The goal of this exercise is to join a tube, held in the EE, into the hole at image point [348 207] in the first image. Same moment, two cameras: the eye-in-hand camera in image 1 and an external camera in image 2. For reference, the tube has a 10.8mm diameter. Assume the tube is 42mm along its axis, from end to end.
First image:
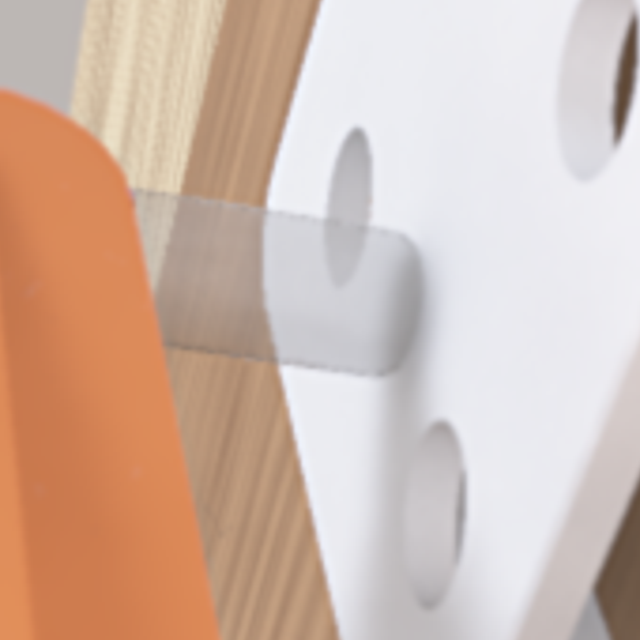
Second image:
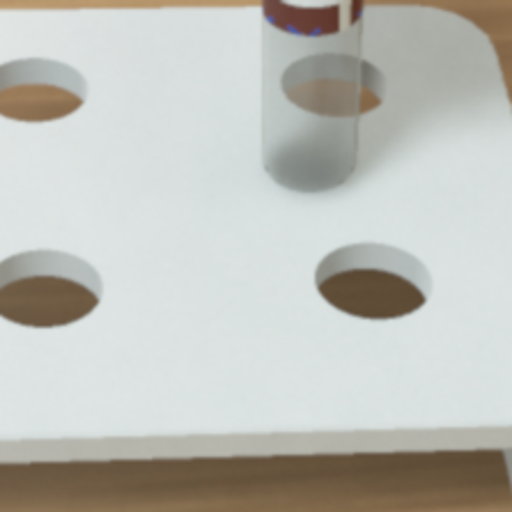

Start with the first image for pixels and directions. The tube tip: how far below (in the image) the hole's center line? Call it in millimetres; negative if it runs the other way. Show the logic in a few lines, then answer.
Leading end at (397, 306), hole at (348, 207)
Gap along the axis ≈ 0.8 mm
Pushed straight in, it lands at (408, 307)
Its miss has a component of 92.6 px toward the bottom of the picture
Scale that way ≈ 13.27 px/mm
Offset = 92.6 / 13.27 = 7.0 mm
Answer: 7.0

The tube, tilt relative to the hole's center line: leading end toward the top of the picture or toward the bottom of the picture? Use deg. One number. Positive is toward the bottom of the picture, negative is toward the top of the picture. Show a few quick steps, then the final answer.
Leading end at (397, 306)
10 mm back along its center line: (264, 285)
If it were straight, that would be at (262, 291)
The difference has a component of 6.6 px toward the top of the picture
At about 14.06 px/mm, that's 6.6 / 14.06 = 0.5 mm
Its back end leans asin(0.5 / 10) = 3° that way, so its leading end points toward the bottom of the picture
Answer: 3

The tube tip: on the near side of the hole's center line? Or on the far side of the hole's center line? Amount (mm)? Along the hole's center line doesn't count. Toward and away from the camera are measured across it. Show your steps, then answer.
The first image: leading end at (397, 306), hole at (348, 207)
The second image: leading end at (309, 165), hole at (373, 280)
Let g be the gap along the axis, d the offset away from the first image's camera, and s the offset downward in the first image
s ≈ 7.0 mm
In the first image it looks -4.3 mm out along the axis: 0.96 g + 0.28 d = -4.3
In the second image it looks -8.8 mm across the axis (right is positive): 0.73 d + 0.68 s = -8.8
Solving: g = 0.9 mm, d = -18.6 mm
Answer: 18.6 mm to the near side
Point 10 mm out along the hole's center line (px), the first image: (224, 193)
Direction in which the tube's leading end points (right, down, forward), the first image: [0.98, 0.15, 0.15]
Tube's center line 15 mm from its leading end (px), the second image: (311, 54)
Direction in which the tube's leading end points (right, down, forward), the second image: [0.03, 0.68, 0.74]
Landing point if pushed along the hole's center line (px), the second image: (308, 171)
